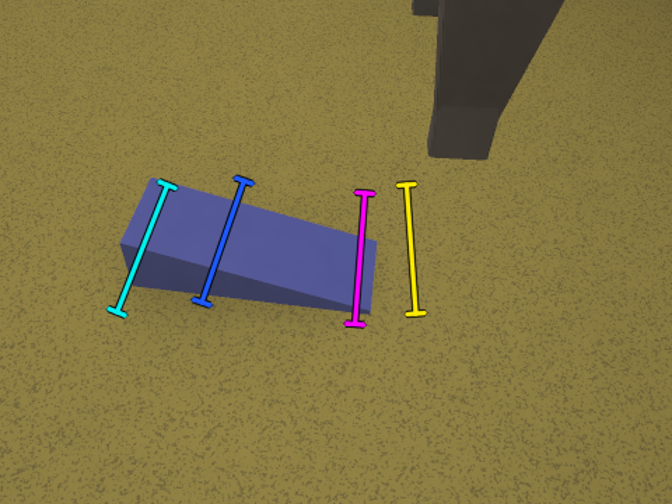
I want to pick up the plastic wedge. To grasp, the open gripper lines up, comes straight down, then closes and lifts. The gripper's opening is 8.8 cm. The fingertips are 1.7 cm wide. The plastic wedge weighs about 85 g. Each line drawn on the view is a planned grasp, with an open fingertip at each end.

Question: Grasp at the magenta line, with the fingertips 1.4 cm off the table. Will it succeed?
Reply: No
